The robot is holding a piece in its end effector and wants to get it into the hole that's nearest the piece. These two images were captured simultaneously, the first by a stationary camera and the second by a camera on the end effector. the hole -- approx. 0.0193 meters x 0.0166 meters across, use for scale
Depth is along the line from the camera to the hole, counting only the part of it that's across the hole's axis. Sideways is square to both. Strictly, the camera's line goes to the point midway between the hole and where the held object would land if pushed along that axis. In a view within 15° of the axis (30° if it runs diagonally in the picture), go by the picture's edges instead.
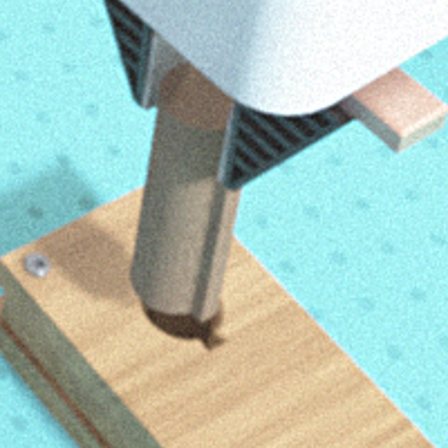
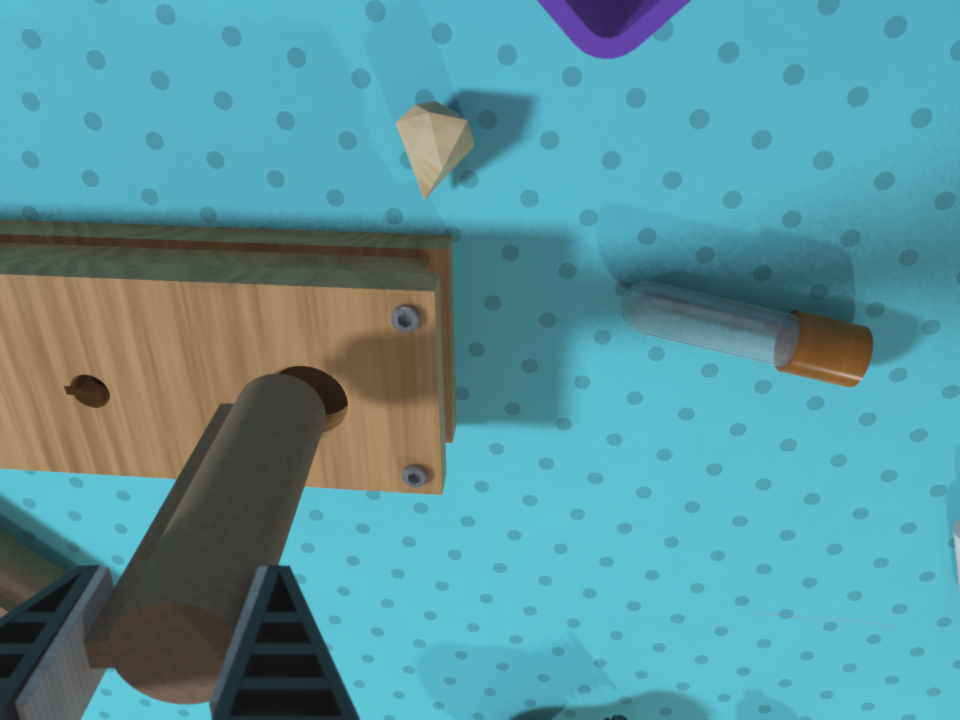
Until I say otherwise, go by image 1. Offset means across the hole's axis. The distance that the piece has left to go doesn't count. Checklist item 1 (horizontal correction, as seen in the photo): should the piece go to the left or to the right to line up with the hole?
Right
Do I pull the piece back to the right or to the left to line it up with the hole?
right
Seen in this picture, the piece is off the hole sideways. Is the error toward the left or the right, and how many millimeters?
Toward the left, 3.5 mm
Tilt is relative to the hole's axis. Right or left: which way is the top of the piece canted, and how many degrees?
Left, 8 degrees
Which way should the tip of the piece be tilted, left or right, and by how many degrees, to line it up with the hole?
Left, 8 degrees
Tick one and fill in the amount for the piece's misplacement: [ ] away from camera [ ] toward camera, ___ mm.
Toward camera, 6.7 mm
